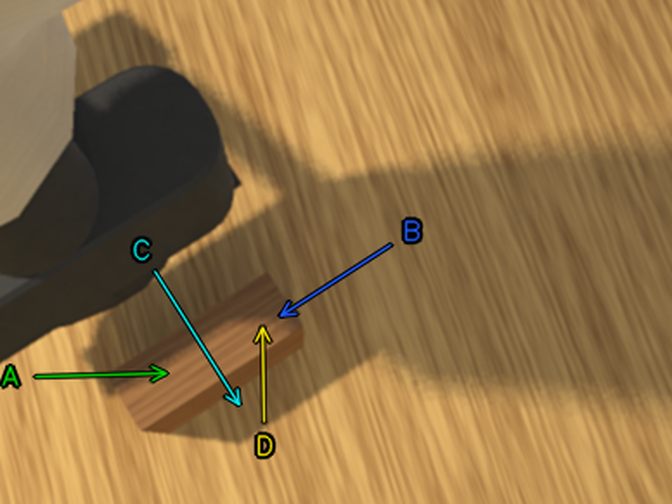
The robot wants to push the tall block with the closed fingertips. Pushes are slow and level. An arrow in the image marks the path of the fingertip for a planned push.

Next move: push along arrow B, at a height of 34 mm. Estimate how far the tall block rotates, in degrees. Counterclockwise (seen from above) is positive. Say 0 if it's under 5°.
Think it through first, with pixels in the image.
The push goes from (390, 244) to (281, 315).
In the image, it goes mostly left.
The center of mass is at (214, 358).
The push's line passes through the center of mass.
Pushing left, through the center of mass, slides it with almost no turn.
Answer: 0
